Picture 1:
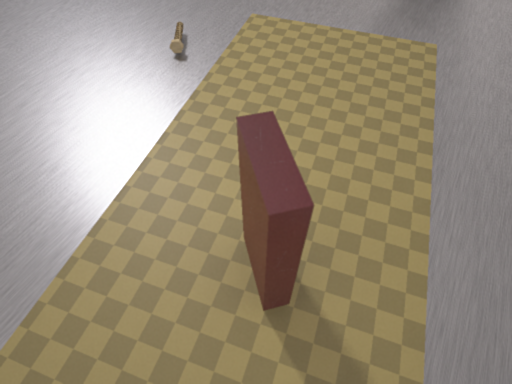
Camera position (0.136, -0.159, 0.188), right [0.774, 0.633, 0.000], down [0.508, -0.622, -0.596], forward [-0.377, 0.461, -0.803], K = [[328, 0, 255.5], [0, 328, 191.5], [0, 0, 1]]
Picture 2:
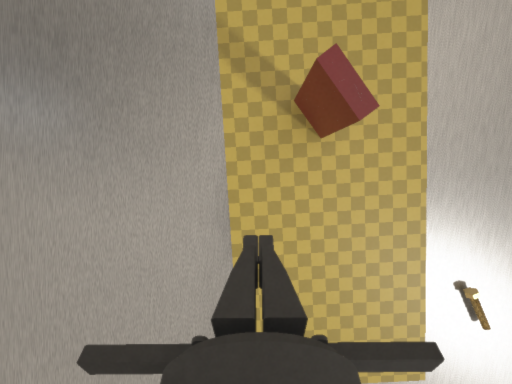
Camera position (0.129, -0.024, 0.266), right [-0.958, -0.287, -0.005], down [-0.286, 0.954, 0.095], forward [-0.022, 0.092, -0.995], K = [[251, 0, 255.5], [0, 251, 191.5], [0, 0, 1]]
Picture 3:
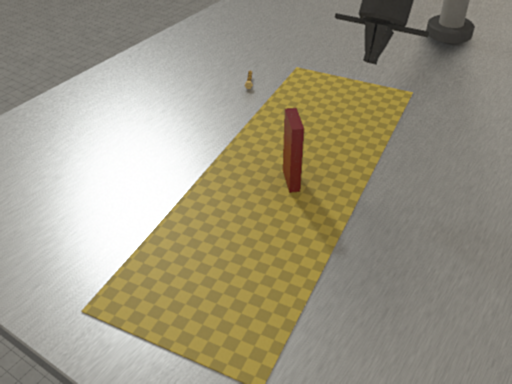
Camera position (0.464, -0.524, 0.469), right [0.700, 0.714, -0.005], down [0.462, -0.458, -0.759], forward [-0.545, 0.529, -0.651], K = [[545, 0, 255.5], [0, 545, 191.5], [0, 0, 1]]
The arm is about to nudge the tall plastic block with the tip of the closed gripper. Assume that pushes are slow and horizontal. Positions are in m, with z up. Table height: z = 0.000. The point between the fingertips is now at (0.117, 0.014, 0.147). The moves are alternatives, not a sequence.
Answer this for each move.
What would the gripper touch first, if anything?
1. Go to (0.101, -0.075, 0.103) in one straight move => Nothing
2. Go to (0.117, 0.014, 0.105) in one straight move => Nothing
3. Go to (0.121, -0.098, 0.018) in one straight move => The tall plastic block
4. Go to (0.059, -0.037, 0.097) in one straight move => Nothing
